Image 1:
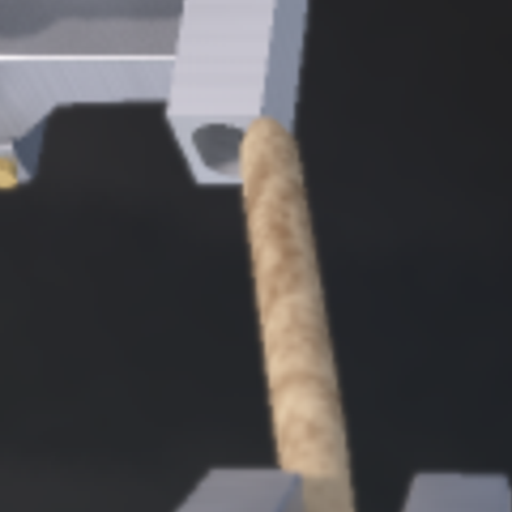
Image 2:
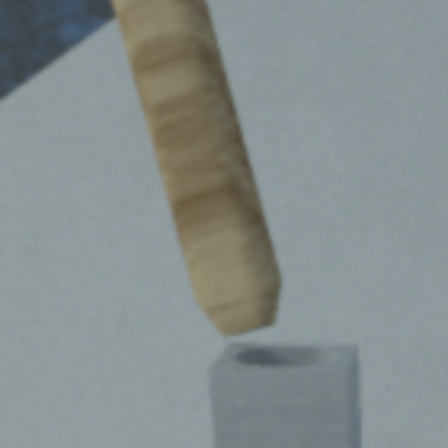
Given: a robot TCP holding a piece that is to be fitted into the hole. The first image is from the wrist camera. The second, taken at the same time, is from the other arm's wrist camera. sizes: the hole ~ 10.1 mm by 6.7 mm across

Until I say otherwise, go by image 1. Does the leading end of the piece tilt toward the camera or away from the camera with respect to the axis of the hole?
Away

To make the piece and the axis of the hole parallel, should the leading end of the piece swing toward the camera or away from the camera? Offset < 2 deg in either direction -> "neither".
Toward

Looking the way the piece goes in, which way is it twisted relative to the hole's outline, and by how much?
Clockwise, 9°

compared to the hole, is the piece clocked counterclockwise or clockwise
clockwise

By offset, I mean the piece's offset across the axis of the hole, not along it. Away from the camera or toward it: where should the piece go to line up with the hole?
Away from it
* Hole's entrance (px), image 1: (228, 151)
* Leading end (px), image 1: (265, 138)
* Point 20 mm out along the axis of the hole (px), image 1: (204, 322)
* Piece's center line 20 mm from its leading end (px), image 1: (286, 277)
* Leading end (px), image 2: (249, 330)
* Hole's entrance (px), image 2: (286, 356)
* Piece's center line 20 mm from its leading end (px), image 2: (195, 133)
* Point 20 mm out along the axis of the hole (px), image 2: (273, 142)
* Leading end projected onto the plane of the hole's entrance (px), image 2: (250, 342)
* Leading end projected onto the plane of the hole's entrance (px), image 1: (267, 127)

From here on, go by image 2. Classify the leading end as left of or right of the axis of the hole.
Left
